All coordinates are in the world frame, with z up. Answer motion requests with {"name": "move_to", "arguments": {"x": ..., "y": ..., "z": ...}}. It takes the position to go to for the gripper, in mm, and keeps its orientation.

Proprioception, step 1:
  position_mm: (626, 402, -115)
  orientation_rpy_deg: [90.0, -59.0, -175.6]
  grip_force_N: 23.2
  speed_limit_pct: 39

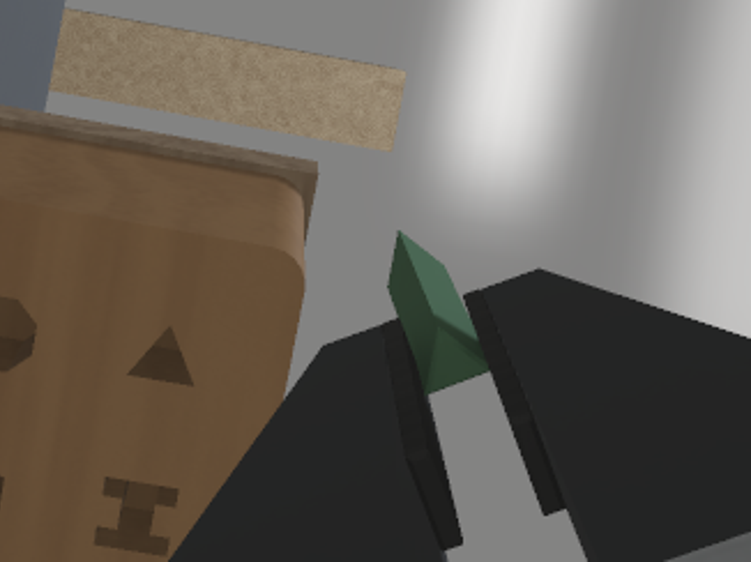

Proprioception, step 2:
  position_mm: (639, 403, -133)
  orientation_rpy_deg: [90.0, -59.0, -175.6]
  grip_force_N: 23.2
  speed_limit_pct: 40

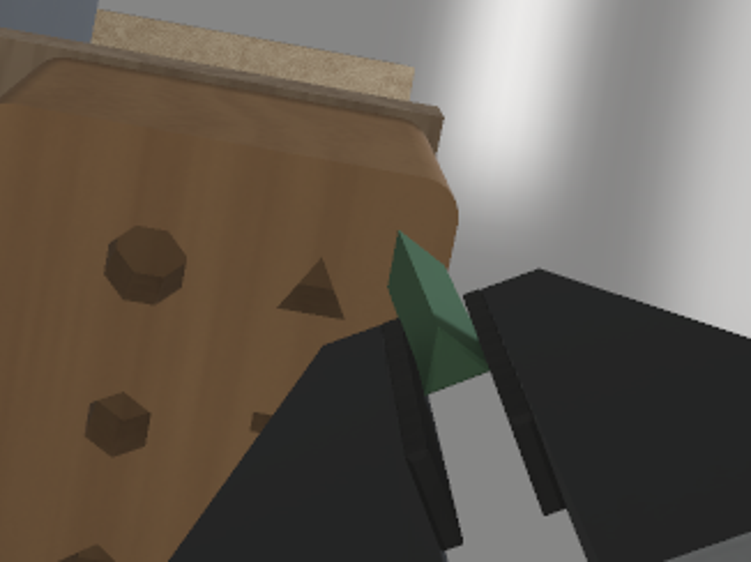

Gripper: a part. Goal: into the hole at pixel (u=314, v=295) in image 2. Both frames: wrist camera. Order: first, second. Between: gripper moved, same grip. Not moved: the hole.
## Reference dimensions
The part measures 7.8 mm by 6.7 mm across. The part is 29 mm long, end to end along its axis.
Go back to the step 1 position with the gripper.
{"name": "move_to", "arguments": {"x": 626, "y": 402, "z": -115}}
